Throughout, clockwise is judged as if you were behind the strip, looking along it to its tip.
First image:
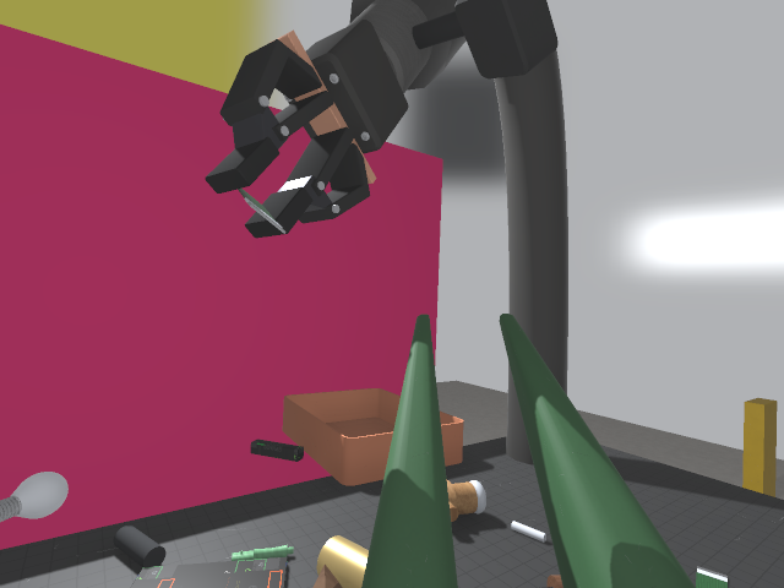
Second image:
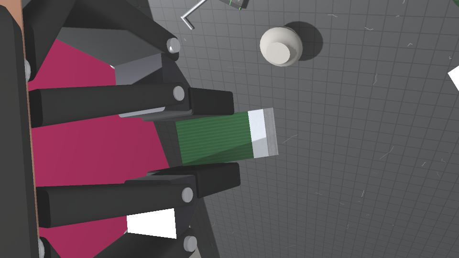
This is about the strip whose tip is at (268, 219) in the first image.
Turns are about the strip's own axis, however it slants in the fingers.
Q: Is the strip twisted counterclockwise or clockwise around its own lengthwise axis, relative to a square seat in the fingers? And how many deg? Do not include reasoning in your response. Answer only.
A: 12° clockwise
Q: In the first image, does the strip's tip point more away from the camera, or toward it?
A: toward
